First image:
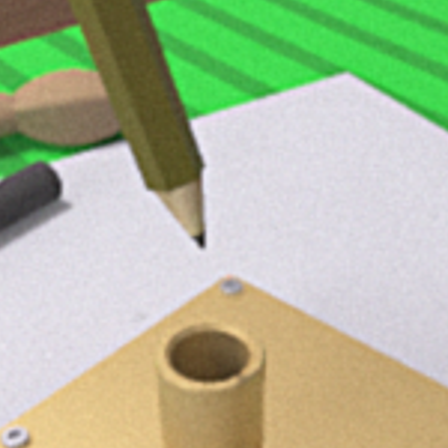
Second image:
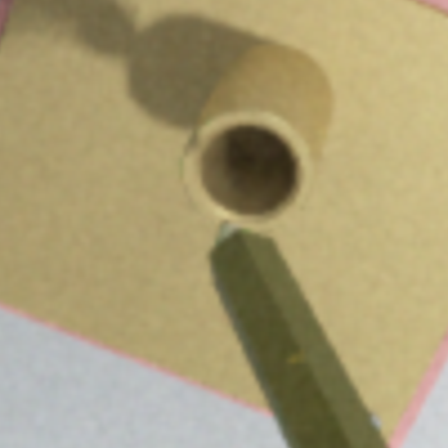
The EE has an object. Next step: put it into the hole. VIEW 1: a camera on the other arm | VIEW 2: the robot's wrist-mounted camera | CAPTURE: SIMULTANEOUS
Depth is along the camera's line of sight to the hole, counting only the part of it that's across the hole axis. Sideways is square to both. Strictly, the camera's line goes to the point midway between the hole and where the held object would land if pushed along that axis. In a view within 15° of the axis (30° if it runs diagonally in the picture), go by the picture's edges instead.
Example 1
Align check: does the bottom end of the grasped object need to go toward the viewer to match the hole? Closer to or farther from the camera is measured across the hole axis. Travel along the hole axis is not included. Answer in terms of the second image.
no
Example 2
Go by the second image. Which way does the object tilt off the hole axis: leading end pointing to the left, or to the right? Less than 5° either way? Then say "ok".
left
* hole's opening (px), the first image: (210, 352)
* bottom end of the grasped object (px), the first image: (203, 247)
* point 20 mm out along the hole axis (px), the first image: (207, 260)
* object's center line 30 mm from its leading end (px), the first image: (132, 64)
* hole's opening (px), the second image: (247, 173)
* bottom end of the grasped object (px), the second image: (223, 223)
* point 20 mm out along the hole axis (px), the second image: (228, 225)
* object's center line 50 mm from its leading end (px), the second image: (316, 406)
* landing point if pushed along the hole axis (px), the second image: (246, 162)
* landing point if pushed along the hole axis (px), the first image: (207, 358)
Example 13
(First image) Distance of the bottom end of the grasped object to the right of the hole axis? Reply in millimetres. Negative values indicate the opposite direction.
-0.6
